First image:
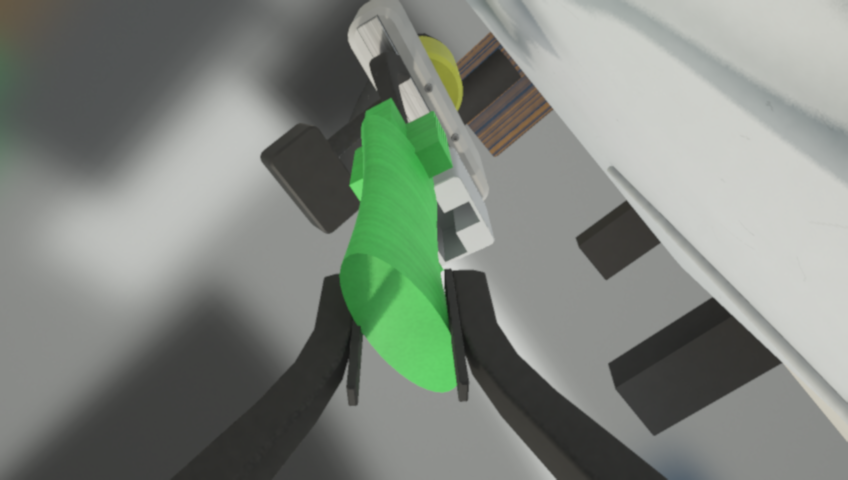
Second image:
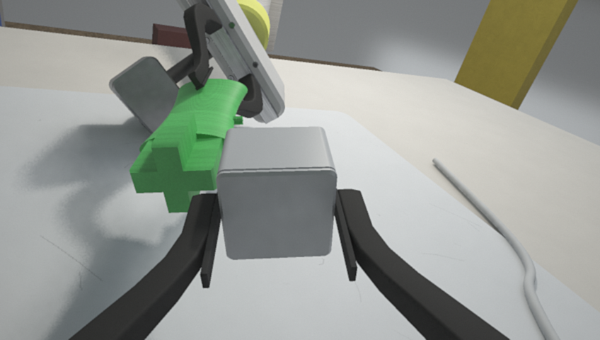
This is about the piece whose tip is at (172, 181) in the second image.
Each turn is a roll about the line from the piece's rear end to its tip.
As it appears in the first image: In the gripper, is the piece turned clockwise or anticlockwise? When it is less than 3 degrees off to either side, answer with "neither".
Anticlockwise
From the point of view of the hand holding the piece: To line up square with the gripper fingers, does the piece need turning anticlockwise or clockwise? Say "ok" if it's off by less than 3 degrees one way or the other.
Clockwise
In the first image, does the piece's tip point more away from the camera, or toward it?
Away
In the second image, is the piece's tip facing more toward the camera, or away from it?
Toward
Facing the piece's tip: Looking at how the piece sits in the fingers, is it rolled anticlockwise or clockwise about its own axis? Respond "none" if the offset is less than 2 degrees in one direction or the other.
Clockwise
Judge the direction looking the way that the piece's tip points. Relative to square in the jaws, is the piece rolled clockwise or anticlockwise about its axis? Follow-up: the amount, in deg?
Anticlockwise, 27 degrees
